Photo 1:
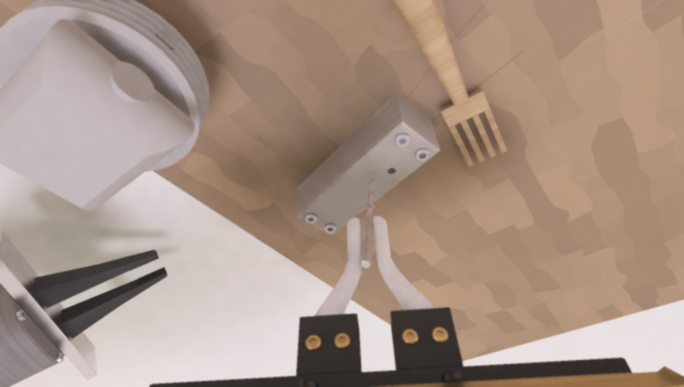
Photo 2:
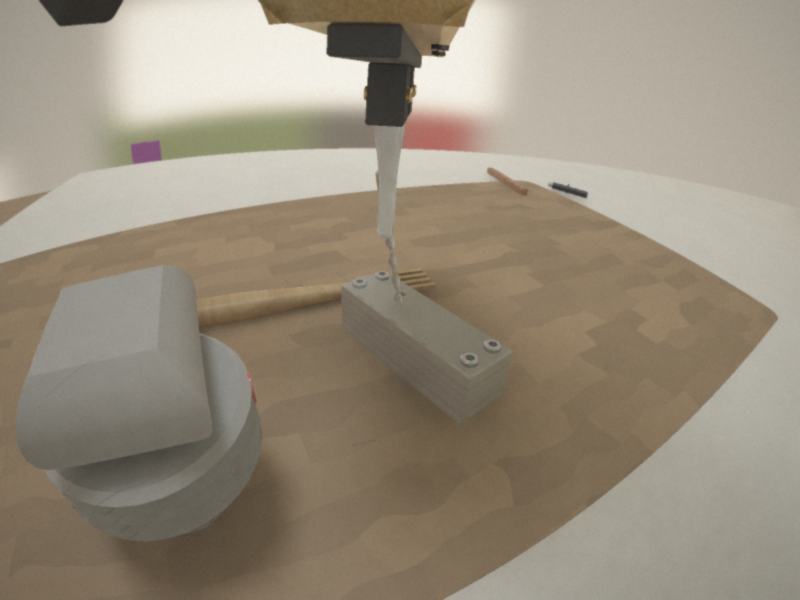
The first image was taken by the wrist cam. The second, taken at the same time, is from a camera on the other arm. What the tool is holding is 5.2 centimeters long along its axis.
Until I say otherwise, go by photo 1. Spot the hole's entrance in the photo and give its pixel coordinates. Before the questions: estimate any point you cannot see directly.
(391, 171)
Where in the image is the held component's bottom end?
(373, 175)
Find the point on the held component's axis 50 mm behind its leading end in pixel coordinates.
(366, 259)
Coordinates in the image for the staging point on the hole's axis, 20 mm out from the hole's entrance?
(397, 205)
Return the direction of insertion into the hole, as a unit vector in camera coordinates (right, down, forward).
[-0.02, -0.71, 0.70]
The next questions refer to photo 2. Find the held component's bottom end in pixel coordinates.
(398, 300)
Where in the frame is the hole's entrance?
(400, 294)
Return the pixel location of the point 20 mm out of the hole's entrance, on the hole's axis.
(403, 249)
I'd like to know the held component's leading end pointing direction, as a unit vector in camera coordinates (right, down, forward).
[0.10, 0.78, 0.62]
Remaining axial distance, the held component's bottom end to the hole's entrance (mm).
1.9 mm
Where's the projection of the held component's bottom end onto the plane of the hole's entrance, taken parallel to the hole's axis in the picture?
(398, 304)
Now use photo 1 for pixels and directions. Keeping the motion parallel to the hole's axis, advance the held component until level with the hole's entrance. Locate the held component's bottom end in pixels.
(372, 172)
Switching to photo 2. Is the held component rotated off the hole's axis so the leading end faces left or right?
right
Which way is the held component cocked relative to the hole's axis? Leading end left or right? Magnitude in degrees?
right, 9 deg
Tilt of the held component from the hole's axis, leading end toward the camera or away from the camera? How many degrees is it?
away, 6 deg
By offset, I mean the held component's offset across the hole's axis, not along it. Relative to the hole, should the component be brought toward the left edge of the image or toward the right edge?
It should be brought toward the right edge.
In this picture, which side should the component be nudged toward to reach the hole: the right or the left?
It should be nudged toward the right.
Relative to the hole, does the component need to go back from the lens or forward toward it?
Back from the lens, 8.2 mm.
